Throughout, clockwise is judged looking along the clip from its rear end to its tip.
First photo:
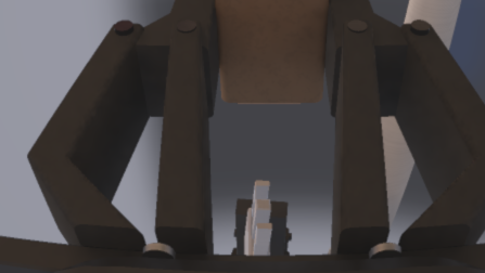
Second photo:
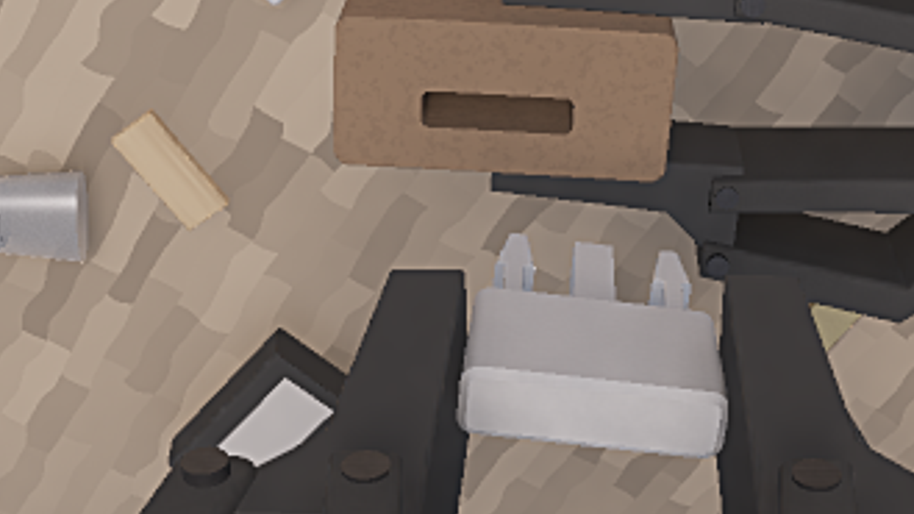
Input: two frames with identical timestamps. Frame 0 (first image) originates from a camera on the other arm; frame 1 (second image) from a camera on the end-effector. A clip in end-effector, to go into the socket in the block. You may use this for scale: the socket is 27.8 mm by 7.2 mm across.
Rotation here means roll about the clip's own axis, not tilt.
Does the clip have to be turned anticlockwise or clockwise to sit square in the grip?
Anticlockwise
